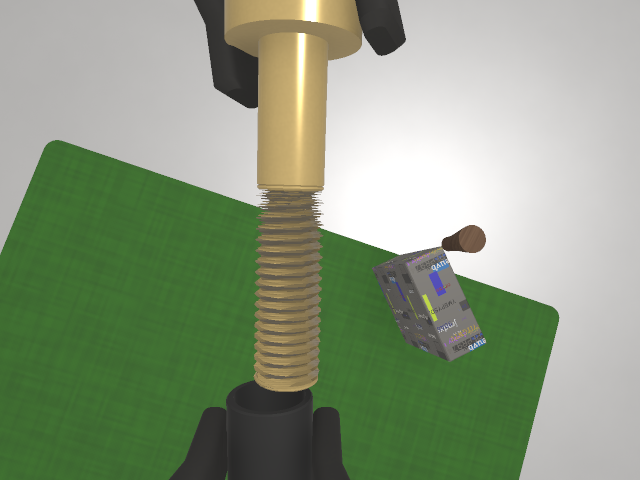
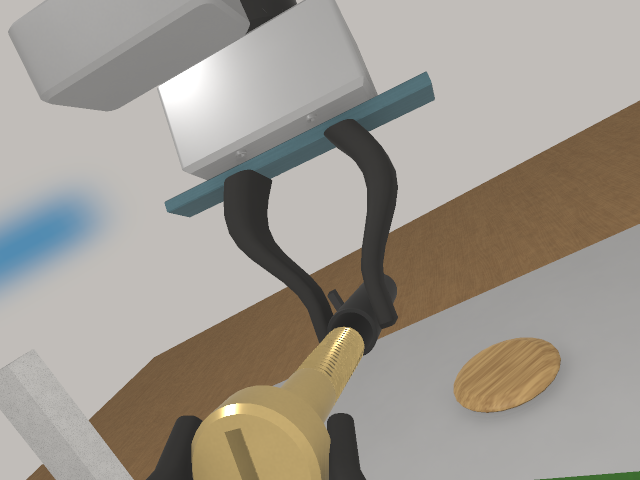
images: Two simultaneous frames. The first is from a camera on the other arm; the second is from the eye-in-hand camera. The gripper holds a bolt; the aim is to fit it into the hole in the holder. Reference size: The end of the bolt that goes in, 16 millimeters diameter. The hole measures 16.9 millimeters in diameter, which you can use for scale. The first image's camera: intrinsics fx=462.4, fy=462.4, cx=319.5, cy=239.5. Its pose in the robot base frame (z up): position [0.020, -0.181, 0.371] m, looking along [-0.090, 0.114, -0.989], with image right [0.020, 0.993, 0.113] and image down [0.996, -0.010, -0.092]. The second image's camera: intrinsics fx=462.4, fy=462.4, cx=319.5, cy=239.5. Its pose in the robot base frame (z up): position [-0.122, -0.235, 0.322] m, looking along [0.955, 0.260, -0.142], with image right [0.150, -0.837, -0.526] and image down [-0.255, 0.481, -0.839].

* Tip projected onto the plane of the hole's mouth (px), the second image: (346, 343)
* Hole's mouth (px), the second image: (351, 333)
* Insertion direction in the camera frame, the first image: [0.00, 0.99, 0.10]
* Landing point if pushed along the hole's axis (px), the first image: (286, 389)
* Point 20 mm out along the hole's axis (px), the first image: (269, 311)
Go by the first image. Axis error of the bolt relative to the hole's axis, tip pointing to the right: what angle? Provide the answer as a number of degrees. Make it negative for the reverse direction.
-1
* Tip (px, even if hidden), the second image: (345, 345)
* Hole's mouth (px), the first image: (269, 394)
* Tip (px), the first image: (286, 379)
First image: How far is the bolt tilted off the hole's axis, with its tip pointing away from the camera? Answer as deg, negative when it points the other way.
1
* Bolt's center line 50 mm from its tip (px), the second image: (306, 398)
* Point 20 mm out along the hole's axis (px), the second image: (341, 348)
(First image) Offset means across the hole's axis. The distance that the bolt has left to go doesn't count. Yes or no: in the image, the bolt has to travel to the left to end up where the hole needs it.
Yes
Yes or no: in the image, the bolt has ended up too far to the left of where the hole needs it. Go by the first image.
No
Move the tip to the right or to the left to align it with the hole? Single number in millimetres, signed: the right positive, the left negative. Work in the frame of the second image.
2.1
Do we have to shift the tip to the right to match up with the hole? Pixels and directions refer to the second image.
Yes
